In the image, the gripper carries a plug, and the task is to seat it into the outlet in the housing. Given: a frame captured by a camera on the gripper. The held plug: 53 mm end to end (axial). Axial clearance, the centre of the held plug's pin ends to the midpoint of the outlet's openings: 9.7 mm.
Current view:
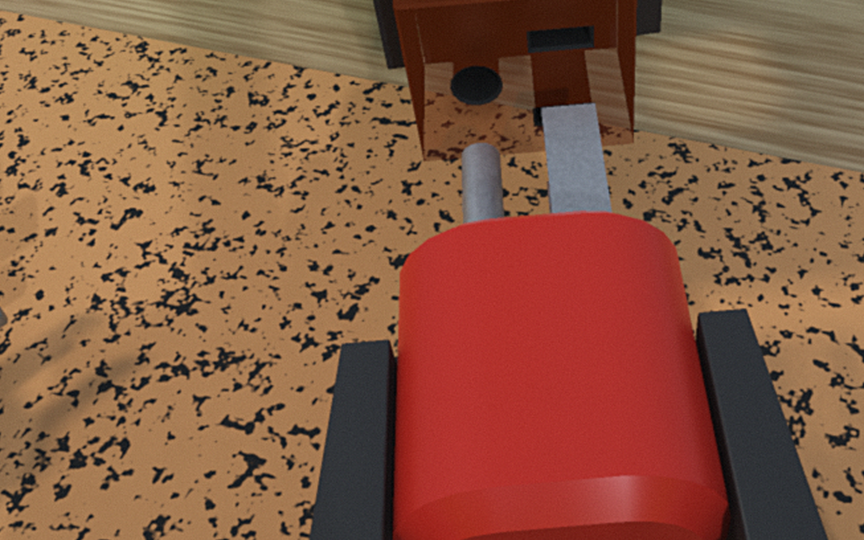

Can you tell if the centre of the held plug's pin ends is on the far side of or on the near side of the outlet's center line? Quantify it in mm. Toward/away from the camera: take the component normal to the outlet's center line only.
far side, 2 mm
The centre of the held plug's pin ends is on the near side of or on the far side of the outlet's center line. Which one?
far side
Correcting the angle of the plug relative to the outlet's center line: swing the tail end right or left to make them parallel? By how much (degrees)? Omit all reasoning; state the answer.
0°
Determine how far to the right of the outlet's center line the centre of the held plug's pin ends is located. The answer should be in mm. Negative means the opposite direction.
0
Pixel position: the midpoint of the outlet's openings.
(522, 81)
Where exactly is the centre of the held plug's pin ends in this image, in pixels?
(528, 149)
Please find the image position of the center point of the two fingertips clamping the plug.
(547, 369)
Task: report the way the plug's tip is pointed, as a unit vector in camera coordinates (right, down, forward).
[-0.06, -0.75, 0.66]
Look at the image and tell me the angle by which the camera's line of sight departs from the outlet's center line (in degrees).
41°
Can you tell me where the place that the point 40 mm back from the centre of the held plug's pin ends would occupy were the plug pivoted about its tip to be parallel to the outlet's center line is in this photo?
(552, 442)
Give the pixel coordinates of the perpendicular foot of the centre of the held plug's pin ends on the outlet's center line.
(526, 135)
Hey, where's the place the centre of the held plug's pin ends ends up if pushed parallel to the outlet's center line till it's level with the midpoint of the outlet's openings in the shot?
(523, 96)
